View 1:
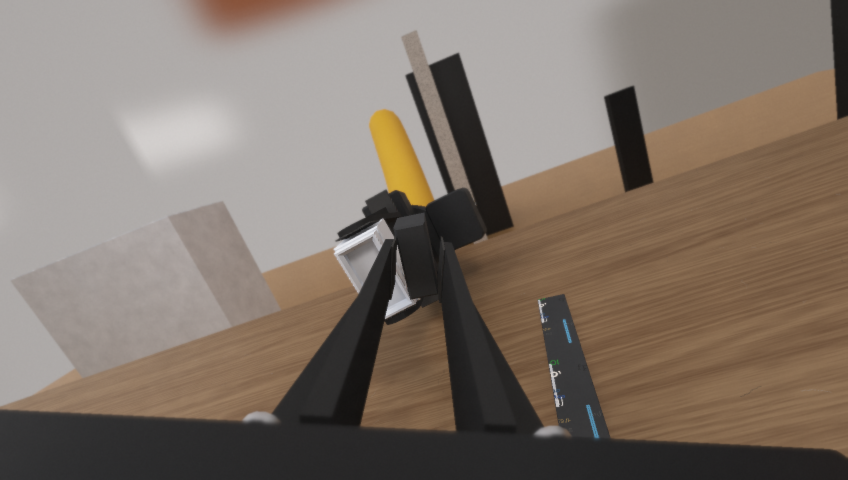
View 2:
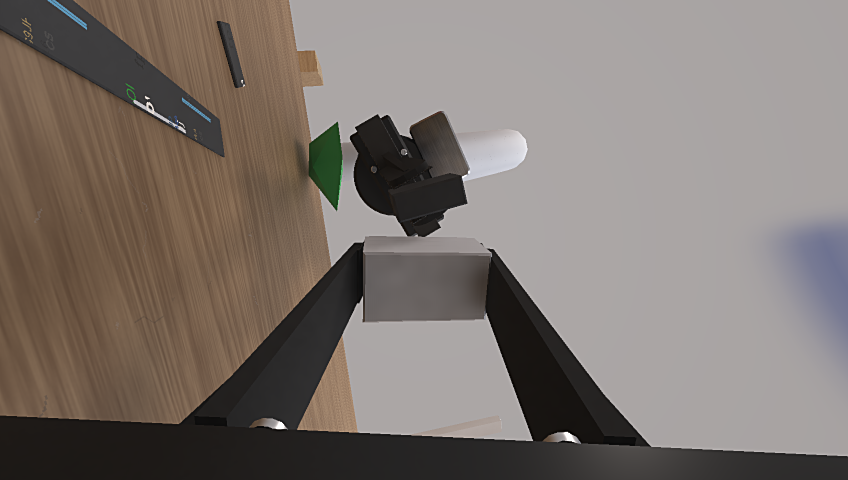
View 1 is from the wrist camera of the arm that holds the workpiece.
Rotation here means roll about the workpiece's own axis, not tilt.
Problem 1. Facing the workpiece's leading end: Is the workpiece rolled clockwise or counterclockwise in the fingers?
Clockwise
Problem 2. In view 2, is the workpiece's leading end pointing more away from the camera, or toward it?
Toward
